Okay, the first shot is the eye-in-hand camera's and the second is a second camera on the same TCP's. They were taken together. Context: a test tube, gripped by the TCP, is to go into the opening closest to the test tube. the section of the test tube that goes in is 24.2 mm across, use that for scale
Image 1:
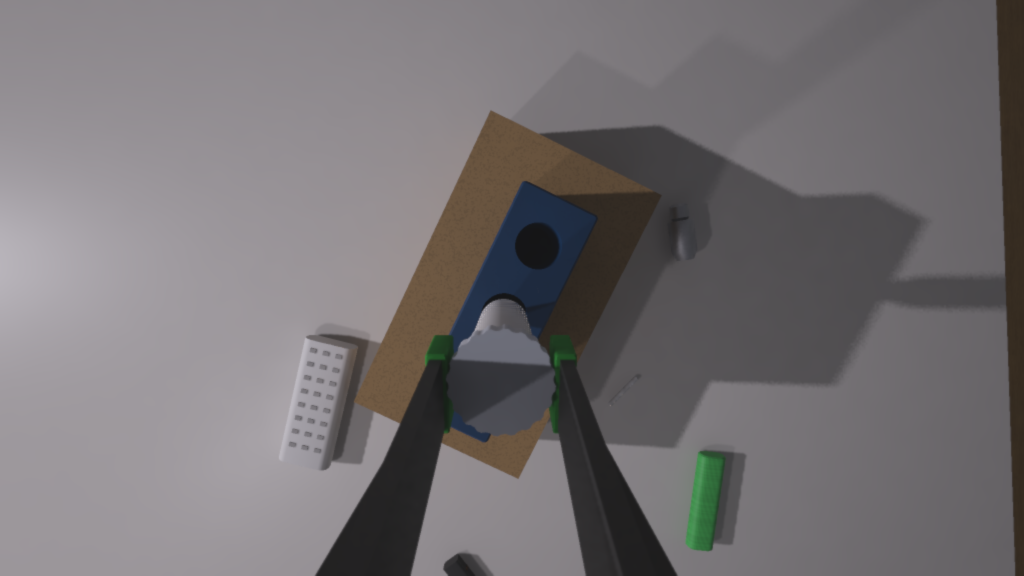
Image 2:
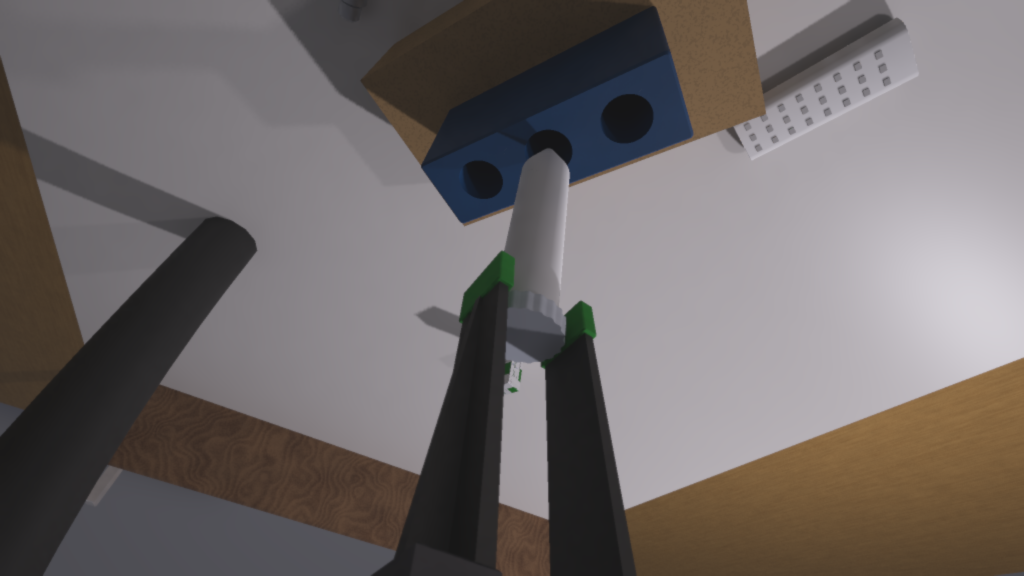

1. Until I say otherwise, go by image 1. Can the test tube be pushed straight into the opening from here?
Yes. It's lined up and straight, so guide it straight in.

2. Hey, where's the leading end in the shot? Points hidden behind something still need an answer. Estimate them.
(503, 316)

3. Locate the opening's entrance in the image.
(504, 316)

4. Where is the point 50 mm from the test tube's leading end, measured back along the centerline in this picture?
(503, 333)

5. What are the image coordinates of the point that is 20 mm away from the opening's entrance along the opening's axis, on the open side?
(503, 321)

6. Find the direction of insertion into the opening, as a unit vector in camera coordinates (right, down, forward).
[0.00, -0.08, 1.00]

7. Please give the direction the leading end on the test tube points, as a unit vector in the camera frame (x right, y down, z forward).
[0.00, -0.08, 1.00]

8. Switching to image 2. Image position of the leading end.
(548, 153)

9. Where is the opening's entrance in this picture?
(548, 152)

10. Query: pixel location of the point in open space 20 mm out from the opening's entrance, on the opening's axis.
(545, 171)

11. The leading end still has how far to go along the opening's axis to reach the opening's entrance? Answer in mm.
1.3 mm

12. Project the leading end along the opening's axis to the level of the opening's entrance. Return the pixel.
(548, 152)

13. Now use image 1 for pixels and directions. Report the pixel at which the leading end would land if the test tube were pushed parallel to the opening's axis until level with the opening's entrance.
(503, 316)
